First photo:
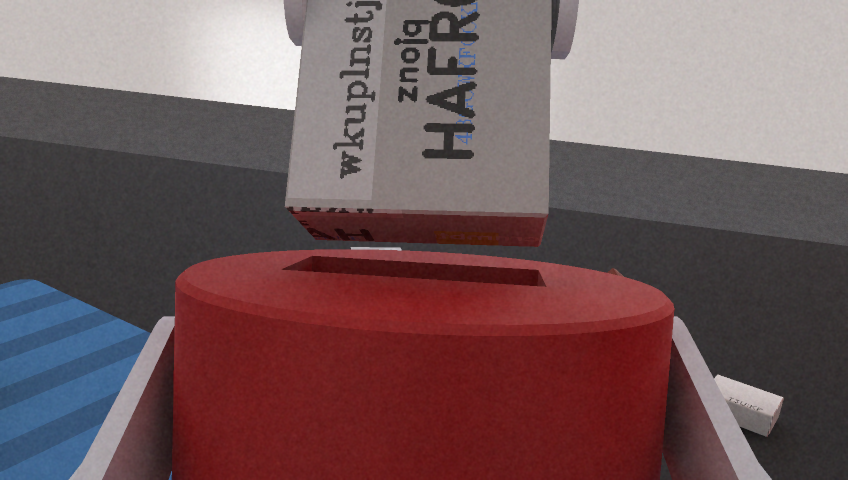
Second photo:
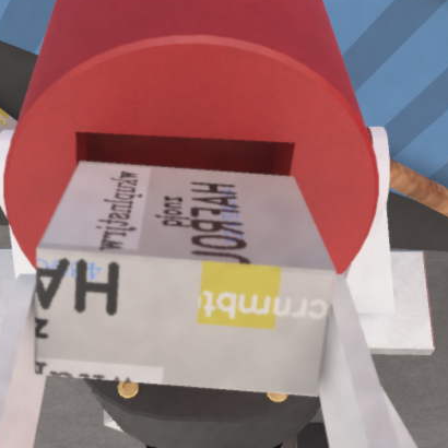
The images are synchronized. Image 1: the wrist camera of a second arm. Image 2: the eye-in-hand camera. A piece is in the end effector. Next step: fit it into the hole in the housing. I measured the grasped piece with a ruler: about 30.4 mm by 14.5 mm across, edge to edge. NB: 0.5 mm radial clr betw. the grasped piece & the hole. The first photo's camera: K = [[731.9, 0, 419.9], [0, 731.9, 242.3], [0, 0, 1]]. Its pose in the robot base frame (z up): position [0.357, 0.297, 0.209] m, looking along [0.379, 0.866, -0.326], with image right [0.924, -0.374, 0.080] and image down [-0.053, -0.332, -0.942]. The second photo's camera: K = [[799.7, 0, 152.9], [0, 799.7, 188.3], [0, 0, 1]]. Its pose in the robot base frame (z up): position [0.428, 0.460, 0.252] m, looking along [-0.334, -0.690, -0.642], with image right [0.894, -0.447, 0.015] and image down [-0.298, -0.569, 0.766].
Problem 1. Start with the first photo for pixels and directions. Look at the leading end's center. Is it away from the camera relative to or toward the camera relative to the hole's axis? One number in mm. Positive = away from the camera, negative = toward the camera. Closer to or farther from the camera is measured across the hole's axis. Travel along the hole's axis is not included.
-2.4
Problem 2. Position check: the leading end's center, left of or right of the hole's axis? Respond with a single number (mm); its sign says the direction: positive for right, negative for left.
0.0
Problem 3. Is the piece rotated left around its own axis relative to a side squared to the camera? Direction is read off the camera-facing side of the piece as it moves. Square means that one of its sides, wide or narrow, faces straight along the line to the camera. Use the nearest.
Yes
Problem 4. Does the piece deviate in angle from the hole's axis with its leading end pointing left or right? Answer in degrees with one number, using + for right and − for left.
0
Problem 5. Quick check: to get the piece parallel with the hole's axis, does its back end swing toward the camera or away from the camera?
Toward
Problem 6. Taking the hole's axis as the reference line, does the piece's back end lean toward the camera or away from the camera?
Away
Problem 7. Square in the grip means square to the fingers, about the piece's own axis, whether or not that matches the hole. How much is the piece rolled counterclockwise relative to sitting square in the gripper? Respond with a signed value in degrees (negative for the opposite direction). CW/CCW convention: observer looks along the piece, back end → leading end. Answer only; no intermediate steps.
-4
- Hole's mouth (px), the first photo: [418, 269]
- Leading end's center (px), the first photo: [419, 229]
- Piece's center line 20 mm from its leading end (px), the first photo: [428, 82]
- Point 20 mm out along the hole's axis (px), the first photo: [426, 111]
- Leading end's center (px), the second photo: [182, 216]
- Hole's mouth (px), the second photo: [182, 181]
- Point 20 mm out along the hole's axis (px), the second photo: [181, 272]
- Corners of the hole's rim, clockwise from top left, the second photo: [75, 131], [295, 142], [280, 226], [77, 216]
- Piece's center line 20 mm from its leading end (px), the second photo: [181, 269]
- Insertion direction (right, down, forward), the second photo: [0.03, -0.60, 0.80]
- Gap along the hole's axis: 5.3 mm
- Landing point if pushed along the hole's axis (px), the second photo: [182, 194]
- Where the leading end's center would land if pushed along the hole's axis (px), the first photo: [417, 272]
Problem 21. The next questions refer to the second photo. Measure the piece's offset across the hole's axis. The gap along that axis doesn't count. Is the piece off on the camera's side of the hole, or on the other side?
the other side
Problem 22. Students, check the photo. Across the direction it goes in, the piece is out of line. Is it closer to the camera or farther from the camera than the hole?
Farther
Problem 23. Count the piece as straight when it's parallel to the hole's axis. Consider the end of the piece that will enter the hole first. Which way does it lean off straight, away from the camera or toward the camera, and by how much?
Away from the camera, 19°
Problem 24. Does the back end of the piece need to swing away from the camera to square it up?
Yes
